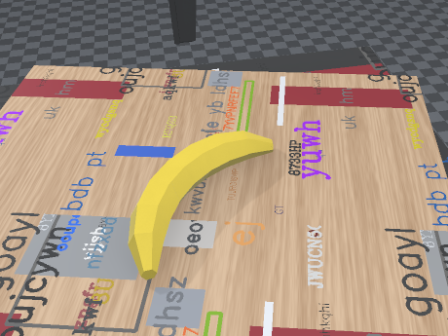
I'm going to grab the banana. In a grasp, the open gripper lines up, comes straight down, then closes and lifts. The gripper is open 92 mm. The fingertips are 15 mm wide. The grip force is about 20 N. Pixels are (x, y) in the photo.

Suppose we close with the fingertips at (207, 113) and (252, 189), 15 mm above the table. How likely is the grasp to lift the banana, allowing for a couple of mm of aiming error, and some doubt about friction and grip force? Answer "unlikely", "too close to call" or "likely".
too close to call
